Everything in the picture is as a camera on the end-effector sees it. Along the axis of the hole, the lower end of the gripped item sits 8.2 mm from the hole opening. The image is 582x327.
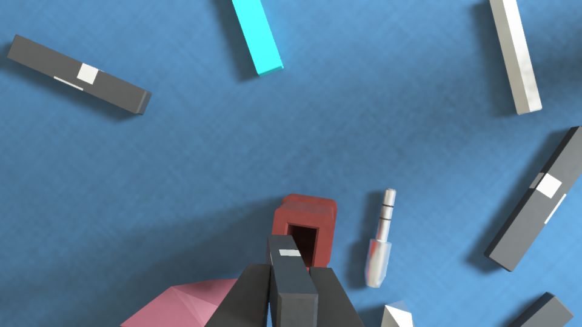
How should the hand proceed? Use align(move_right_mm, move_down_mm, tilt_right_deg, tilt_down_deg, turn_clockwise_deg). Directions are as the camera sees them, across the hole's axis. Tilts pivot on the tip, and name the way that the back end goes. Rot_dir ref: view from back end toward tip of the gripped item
align(8.4, -1.0, -9, -2, 5)
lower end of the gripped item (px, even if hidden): [278, 251]
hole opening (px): [299, 246]
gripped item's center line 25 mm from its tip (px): [281, 265]
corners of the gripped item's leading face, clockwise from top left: [269, 236], [288, 237], [287, 267], [267, 266]
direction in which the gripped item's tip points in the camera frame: [-0.08, -0.03, 1.00]
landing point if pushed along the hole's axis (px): [280, 248]
